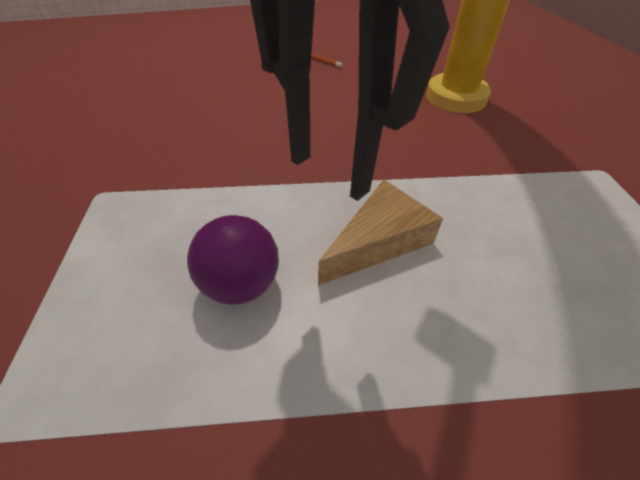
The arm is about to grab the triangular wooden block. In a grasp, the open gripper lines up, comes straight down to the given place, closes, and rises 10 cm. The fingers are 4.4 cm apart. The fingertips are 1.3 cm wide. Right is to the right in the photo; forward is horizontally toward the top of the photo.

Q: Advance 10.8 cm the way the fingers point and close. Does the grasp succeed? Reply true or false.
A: true
